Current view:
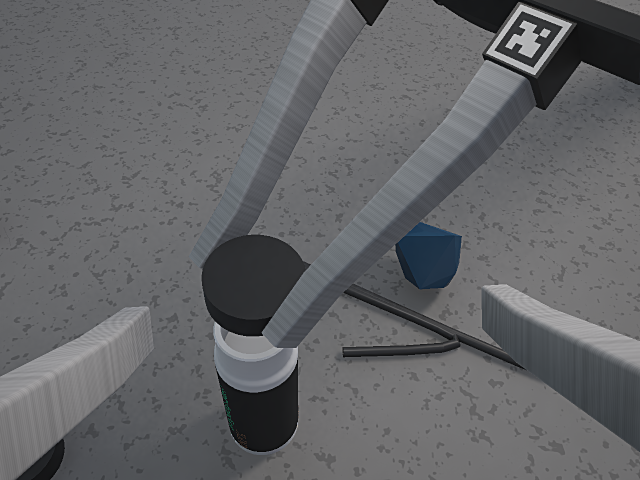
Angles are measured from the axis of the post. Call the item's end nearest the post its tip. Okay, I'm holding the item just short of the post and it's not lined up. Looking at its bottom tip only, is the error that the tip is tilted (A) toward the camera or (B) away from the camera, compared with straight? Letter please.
B
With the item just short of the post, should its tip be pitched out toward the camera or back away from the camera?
Out toward the camera
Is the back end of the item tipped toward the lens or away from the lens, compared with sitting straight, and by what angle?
Toward the lens, 4.6°
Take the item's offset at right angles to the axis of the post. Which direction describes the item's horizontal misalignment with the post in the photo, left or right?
Right
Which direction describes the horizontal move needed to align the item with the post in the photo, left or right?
Left
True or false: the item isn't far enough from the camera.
False
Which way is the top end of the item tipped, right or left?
It's tipped right.
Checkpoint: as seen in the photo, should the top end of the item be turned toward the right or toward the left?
left
